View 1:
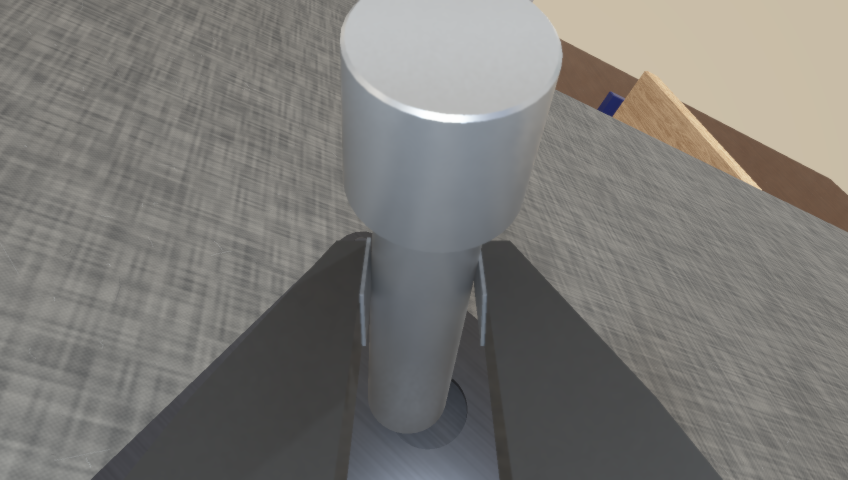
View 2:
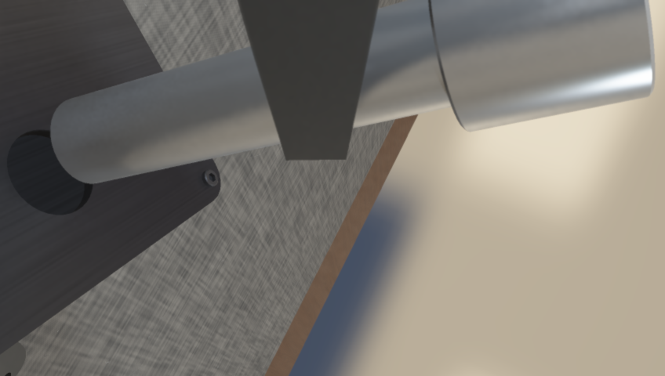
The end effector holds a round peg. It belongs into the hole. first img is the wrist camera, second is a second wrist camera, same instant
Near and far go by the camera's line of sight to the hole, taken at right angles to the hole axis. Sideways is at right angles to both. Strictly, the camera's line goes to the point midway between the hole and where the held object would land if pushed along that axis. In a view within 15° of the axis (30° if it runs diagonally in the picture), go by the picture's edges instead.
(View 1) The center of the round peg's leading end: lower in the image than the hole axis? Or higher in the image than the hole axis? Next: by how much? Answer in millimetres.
1.3 mm higher

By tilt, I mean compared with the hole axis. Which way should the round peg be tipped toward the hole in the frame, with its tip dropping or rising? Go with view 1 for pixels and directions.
rising

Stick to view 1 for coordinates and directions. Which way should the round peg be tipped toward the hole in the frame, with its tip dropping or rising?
rising

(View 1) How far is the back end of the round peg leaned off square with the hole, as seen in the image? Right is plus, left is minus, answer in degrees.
4°

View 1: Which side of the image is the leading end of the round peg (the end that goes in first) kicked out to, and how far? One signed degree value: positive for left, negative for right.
4°

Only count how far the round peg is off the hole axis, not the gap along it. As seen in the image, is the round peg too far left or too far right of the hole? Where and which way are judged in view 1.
Too far left

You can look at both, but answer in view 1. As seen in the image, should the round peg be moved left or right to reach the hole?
Right
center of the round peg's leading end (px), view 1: (407, 396)
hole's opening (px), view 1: (428, 408)
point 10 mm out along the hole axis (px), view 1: (428, 400)
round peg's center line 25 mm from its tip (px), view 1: (413, 343)
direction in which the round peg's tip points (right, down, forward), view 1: [-0.07, 0.58, 0.81]
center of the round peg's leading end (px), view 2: (86, 140)
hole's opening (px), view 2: (52, 171)
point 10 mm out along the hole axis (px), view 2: (81, 155)
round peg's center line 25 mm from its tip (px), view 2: (187, 115)
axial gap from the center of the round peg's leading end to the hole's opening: 8.3 mm
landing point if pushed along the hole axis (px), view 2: (63, 154)
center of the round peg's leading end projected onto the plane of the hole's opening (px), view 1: (407, 403)
